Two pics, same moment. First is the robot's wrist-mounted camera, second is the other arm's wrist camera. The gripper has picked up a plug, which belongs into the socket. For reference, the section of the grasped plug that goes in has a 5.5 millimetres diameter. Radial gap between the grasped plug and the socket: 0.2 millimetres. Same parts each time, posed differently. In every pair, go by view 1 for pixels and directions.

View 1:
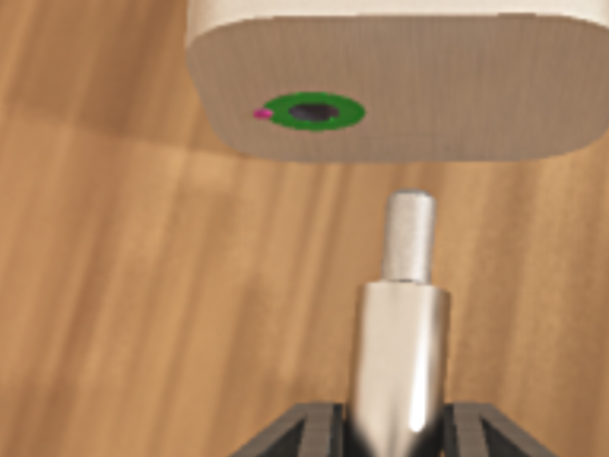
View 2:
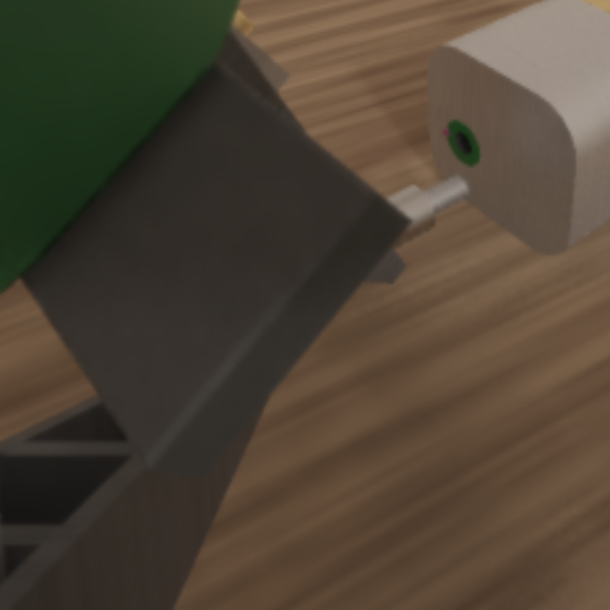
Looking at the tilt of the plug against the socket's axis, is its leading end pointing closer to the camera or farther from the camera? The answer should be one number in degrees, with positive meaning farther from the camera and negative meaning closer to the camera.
-2
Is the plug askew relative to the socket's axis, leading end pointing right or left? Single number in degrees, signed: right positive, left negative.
5

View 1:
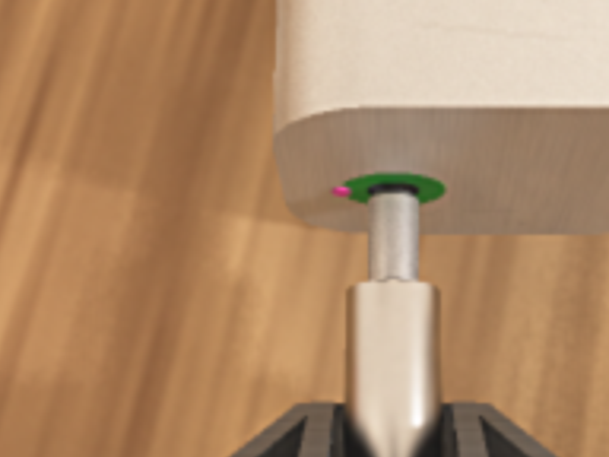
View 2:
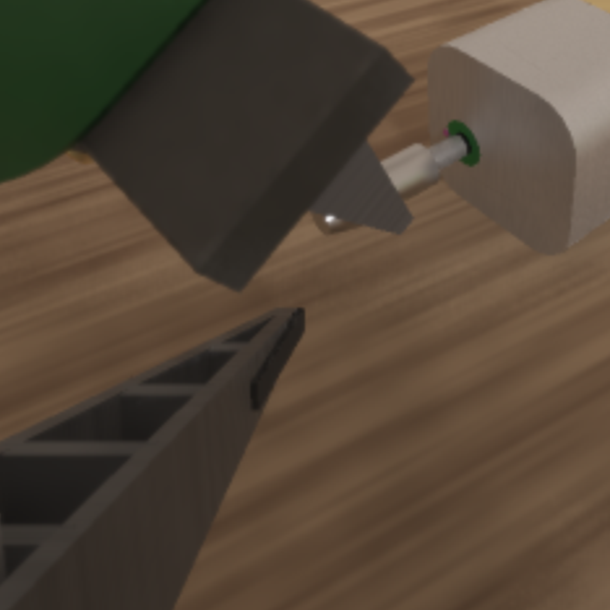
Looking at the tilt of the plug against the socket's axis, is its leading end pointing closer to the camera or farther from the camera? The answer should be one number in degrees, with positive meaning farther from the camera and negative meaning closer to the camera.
0
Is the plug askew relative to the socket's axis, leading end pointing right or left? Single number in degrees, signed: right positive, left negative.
0
